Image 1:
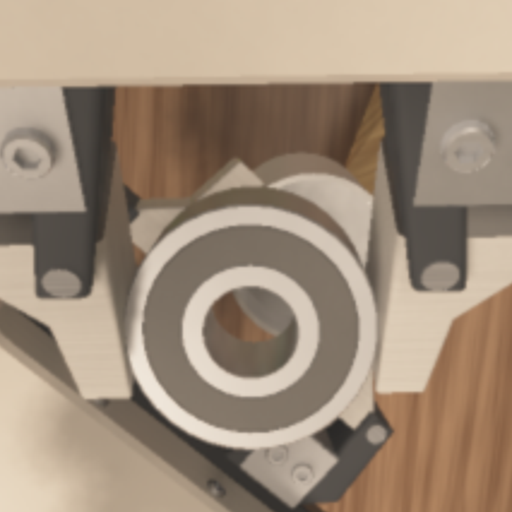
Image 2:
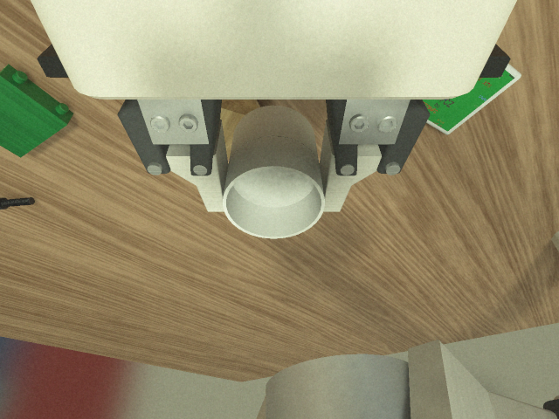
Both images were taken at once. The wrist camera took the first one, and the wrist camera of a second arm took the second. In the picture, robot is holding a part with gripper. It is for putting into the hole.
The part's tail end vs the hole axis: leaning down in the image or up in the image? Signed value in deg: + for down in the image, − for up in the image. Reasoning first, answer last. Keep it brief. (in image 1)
Leading end at [254, 300]
10 mm back along its center line: [252, 318]
If it were straight, that would be at [255, 319]
The difference has a component of 0.2 px up in the image
At about 6.67 px/mm, that's 0.2 / 6.67 = 0.0 mm
Its tail end leans asin(0.0 / 10) = 0° that way
=> 0
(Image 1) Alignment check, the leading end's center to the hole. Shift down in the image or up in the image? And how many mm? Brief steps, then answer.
Leading end at [254, 300], hole at [312, 261]
Gap along the axis ≈ 62.6 mm
Pushed straight in, it lands at [248, 226]
Its miss has a component of 35.3 px up in the image
Scale that way ≈ 4.48 px/mm
Offset = 35.3 / 4.48 = 7.9 mm
=> Down, 7.9 mm
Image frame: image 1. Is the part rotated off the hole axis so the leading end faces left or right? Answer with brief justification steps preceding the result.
Leading end at [254, 300]
10 mm back along its center line: [252, 318]
If it were straight, that would be at [255, 319]
The difference has a component of 3.2 px left
At about 6.93 px/mm, that's 3.2 / 6.93 = 0.5 mm
Its tail end leans asin(0.5 / 10) = 3° that way, so its leading end points right
=> Right
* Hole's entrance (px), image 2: [273, 206]
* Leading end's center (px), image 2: [340, 385]
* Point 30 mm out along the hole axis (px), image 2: [273, 274]
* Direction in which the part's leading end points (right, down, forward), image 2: [-0.03, -0.68, 0.73]
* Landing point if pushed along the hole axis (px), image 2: [316, 199]
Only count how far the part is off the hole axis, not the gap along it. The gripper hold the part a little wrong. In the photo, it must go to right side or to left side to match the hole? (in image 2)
Left side
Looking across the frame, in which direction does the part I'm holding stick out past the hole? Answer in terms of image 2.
To the right.
